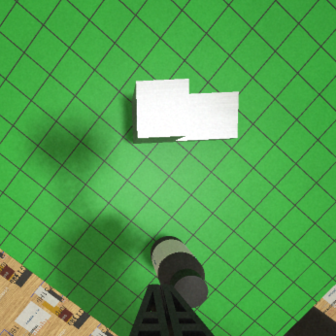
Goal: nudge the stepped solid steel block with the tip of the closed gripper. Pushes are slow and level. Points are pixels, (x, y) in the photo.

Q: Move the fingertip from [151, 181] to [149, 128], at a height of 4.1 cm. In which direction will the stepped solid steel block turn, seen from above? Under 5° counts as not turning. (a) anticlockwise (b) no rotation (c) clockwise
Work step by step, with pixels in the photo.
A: In the photo, it goes mostly up.
The center of mass is at [171, 116]. Projected to the push's height, it's at [174, 113].
The push's line passes left of the center of mass.
Pushing up, left of the center of mass, turns it clockwise.
Answer: c
